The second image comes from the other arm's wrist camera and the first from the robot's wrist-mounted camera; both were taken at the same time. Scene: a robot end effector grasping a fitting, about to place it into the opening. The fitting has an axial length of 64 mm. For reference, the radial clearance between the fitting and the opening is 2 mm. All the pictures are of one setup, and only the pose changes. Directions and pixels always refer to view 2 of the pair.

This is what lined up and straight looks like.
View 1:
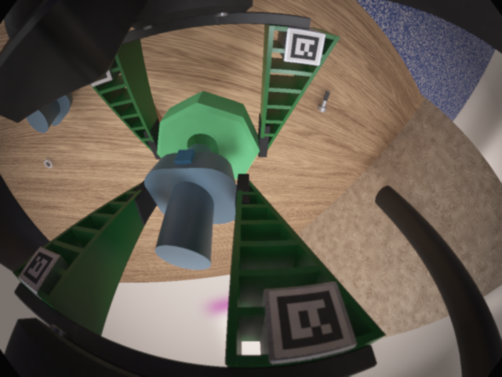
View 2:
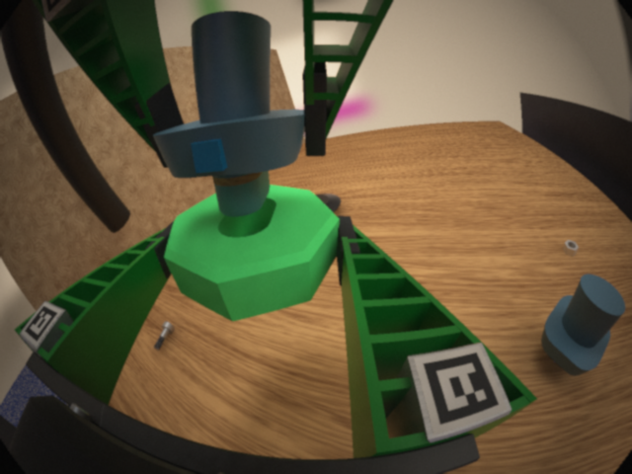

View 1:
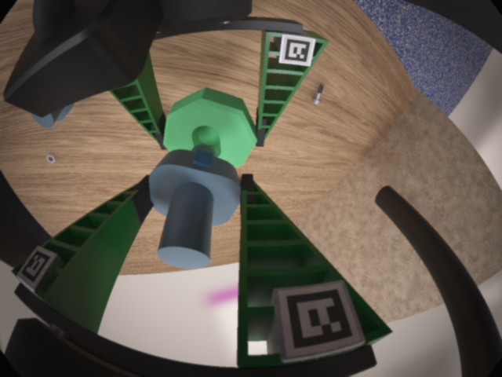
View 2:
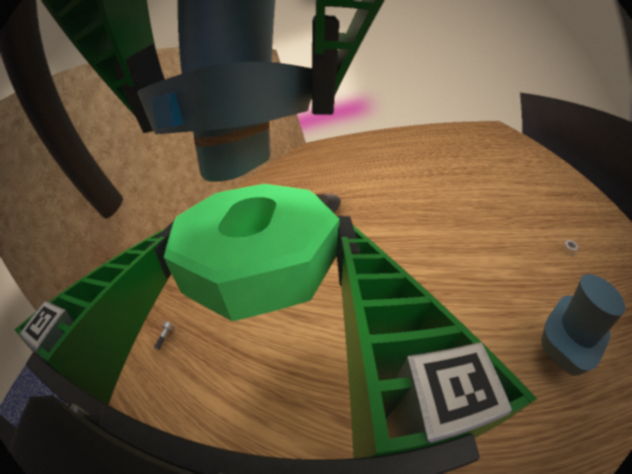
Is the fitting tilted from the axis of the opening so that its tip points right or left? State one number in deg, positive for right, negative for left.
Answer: 0

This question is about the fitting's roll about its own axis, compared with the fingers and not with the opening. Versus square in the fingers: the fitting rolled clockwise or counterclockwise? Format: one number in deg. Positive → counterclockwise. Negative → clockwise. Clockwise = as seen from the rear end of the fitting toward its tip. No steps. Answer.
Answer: -21

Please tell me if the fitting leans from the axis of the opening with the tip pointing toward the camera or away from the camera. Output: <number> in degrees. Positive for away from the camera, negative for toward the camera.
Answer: 3

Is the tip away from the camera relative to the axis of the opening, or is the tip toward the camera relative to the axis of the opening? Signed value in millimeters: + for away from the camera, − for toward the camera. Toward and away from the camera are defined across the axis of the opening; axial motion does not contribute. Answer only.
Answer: -4

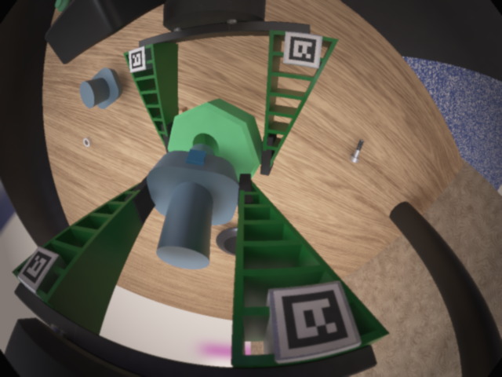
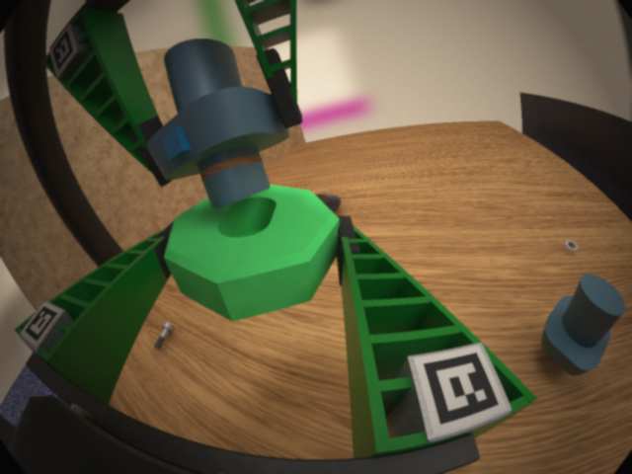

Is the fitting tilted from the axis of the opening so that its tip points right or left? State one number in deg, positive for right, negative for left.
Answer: 11

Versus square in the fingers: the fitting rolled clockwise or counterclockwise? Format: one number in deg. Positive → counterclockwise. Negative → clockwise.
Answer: -14

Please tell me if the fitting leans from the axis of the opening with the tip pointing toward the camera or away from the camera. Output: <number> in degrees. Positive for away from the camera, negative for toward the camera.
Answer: -22

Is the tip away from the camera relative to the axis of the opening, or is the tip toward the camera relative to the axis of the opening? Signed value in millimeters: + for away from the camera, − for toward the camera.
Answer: 0

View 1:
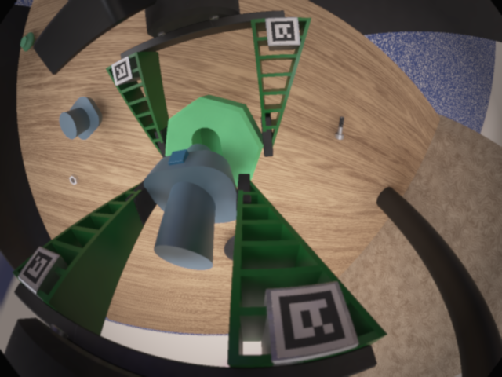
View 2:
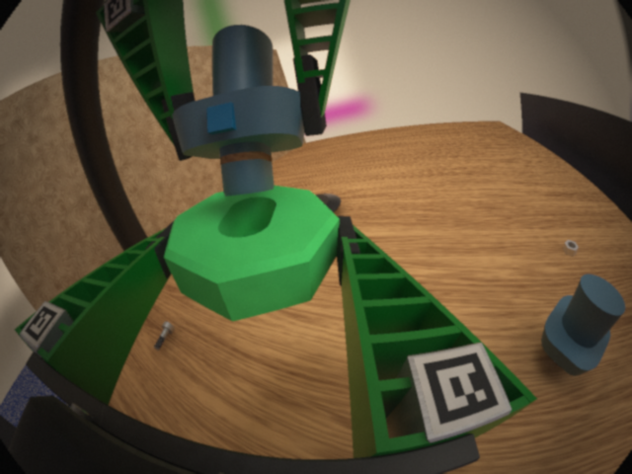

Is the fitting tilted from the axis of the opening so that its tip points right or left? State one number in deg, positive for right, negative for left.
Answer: -2

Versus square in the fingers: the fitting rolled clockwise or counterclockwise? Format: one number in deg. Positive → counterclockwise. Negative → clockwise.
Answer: 9

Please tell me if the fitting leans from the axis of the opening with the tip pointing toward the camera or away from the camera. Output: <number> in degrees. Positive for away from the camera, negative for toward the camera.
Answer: -20

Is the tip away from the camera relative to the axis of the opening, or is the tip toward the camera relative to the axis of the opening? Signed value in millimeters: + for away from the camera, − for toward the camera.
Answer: 2
